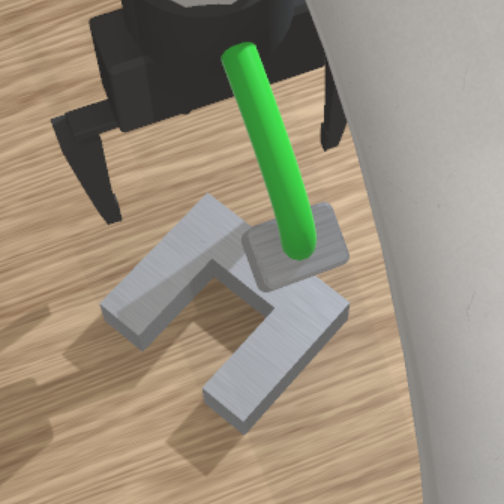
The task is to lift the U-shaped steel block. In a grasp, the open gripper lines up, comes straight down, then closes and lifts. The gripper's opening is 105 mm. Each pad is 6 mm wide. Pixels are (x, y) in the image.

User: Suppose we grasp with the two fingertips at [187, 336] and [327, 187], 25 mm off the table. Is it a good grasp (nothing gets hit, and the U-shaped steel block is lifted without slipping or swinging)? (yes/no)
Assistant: no
